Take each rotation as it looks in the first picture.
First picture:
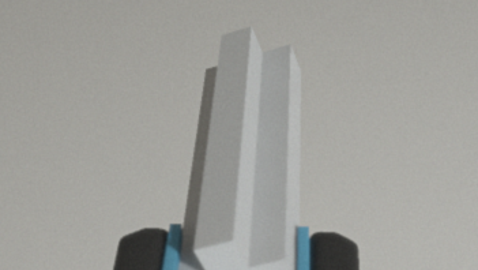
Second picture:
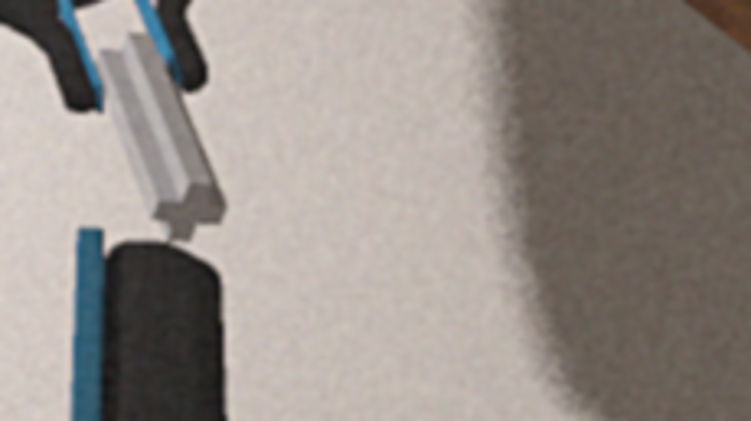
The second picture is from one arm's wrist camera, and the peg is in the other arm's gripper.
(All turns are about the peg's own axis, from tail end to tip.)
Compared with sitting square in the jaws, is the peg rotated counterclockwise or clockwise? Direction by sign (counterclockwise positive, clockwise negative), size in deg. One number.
20
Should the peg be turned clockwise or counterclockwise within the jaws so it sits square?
Clockwise
